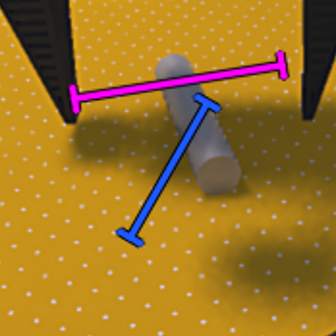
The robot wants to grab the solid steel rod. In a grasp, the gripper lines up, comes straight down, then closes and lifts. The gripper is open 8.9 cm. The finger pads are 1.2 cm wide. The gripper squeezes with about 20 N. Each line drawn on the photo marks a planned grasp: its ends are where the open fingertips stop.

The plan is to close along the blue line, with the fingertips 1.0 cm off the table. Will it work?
No.
